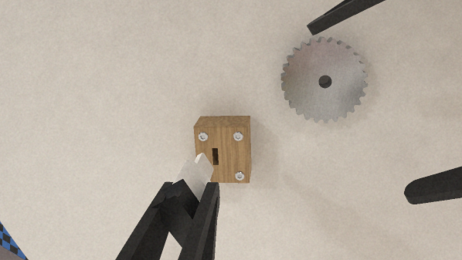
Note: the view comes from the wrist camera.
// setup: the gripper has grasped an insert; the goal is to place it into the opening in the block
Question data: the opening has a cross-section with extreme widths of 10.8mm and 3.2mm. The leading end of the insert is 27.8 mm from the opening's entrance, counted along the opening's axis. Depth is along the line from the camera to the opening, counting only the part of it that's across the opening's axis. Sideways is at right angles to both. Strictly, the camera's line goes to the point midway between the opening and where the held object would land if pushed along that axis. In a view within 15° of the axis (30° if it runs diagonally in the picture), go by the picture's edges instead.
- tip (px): (206, 160)
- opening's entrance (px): (215, 156)
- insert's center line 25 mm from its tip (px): (196, 183)
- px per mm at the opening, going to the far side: 1.6
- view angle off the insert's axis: 26°
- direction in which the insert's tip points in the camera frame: [0.00, -0.41, 0.91]
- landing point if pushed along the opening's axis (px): (214, 141)

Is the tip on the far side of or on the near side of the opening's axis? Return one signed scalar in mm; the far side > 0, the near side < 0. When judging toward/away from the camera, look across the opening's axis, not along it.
-8.6

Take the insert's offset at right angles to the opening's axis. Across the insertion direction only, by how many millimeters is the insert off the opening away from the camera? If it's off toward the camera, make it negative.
-8.6 mm

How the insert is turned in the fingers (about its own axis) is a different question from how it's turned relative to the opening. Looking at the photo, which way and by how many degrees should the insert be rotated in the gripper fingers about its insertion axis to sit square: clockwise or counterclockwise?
clockwise, 29°

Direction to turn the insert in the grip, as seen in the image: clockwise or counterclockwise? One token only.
clockwise

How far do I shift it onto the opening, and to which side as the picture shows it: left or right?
3.7 mm to the right

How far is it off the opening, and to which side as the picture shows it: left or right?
3.7 mm to the left

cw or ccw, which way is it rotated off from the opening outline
ccw
